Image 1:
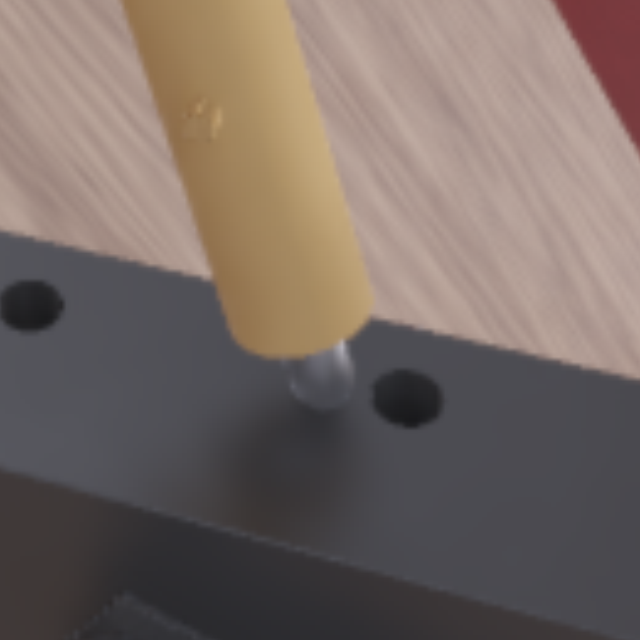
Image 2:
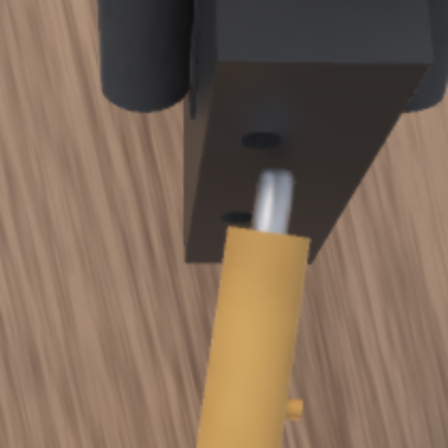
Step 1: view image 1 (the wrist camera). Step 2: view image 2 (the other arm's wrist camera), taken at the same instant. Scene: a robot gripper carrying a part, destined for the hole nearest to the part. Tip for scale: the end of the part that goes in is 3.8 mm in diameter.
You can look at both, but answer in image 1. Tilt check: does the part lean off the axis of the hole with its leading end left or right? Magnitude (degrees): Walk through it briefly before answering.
Leading end at [327, 394]
20 mm back along its center line: [242, 126]
If it were straight, that would be at [344, 169]
The difference has a component of 107.6 px left
At about 18.5 px/mm, that's 107.6 / 18.5 = 5.8 mm
Its tail end leans asin(5.8 / 20) = 17° that way, so its leading end points right
So: right, 17 deg
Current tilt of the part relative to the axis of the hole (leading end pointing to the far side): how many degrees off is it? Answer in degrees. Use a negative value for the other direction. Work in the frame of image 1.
-11
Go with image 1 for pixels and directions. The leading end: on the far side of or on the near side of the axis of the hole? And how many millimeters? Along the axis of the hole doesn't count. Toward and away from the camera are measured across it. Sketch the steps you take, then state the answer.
Image 1: leading end at [327, 394], hole at [407, 398]
Image 2: leading end at [277, 169], hole at [261, 140]
Let g be the gap along the axis, d the offset away from image 1's camera, and s the offset to the right in image 1
s ≈ -4.7 mm
In image 1 it looks -0.5 mm out along the axis: 0.61 g + 0.79 d + 0.02 s = -0.5
In image 2 it looks 3.1 mm out along the axis: 0.92 g - 0.39 s = 3.1
Solving: g = 1.4 mm, d = -1.6 mm
So: near side, 1.6 mm
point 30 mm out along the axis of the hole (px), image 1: [447, 44]
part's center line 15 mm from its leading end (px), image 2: [257, 313]
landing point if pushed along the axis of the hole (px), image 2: [277, 157]
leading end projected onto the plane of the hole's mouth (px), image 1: [326, 408]
